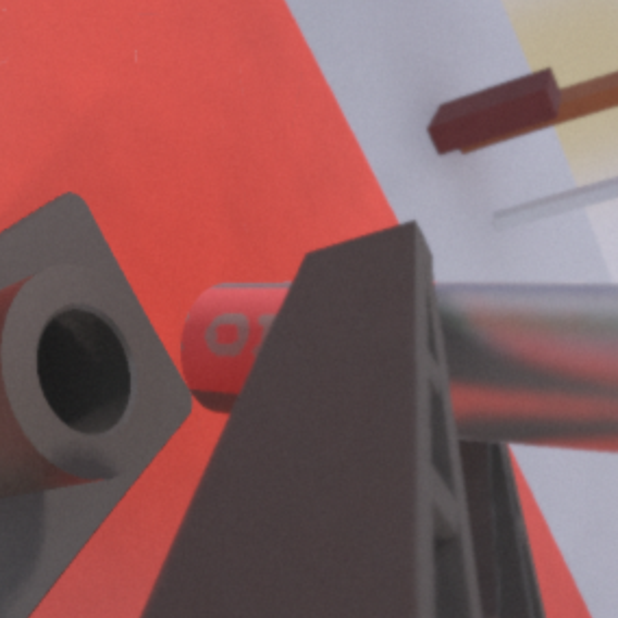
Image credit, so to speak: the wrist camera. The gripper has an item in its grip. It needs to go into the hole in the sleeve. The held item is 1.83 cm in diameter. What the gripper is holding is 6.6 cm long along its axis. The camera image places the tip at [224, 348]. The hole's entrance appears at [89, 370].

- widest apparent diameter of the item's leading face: 130 px
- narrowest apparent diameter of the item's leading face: 86 px
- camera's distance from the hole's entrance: 13.5 cm
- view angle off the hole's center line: 43.6°
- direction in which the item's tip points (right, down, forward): [-0.87, -0.04, 0.49]
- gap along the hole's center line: 28 mm
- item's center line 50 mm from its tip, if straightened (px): [569, 253]
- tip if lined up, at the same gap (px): [220, 329]
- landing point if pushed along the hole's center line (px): [92, 386]
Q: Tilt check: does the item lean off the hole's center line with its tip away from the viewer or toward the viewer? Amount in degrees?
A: away, 6.8°
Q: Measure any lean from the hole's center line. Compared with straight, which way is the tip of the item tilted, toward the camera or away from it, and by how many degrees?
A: Away from the camera, 6.8°
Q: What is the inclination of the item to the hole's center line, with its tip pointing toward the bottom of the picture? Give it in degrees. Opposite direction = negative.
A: -13.7
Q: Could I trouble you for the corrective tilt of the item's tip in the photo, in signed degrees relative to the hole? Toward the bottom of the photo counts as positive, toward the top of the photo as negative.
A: +13.7°
